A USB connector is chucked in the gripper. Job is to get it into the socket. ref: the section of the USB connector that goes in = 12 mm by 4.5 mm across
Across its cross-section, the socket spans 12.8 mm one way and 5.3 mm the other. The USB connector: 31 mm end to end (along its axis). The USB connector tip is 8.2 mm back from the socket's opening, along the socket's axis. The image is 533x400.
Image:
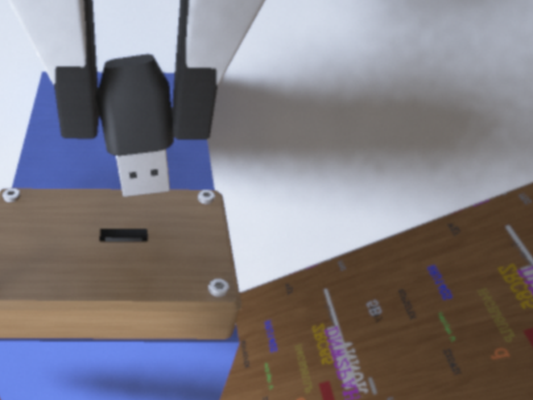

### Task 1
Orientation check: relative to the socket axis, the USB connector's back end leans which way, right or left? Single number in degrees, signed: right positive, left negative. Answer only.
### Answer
-8
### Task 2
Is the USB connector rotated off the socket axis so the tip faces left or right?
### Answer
Right
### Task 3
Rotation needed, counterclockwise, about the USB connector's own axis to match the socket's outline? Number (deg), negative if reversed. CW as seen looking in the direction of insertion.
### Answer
0
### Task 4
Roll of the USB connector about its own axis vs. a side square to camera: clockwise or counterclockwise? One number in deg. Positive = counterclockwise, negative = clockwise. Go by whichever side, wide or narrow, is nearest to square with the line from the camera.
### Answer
-4
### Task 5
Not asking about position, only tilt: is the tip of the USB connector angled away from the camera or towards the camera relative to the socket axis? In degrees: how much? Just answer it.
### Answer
8 degrees towards
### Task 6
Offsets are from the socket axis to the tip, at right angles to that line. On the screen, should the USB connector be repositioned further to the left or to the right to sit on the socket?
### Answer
It should be repositioned further to the left.
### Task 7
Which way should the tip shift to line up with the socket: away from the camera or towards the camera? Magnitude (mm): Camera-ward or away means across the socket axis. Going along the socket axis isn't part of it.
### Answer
8.2 mm towards
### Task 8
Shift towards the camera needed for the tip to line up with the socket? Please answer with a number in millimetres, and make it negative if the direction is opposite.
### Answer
8.2
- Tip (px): [146, 189]
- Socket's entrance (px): [123, 235]
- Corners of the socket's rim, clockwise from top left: [99, 228], [147, 228], [148, 242], [98, 242]
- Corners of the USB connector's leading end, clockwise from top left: [123, 188], [169, 182], [170, 191], [123, 197]
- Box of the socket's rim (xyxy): [98, 228, 148, 242]
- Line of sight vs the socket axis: 47 degrees
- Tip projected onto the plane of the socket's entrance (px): [145, 214]
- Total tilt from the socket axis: 12 degrees
